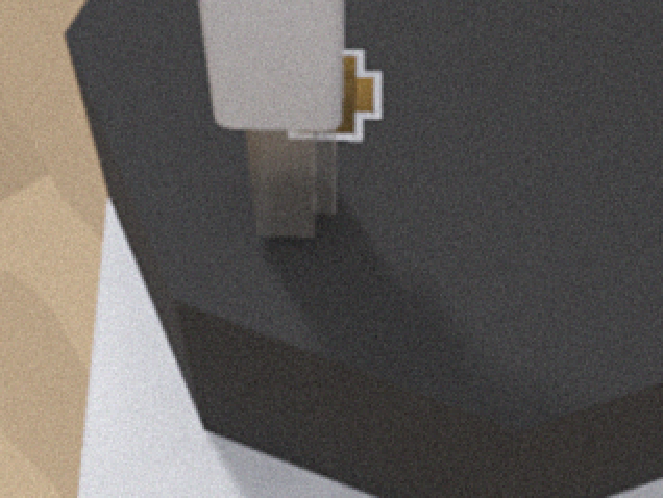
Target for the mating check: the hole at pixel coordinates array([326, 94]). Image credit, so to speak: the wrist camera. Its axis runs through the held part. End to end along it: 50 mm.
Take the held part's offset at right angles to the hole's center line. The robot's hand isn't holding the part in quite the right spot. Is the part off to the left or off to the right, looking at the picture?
It's off to the left.
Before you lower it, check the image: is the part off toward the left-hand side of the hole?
Yes
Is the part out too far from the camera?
No
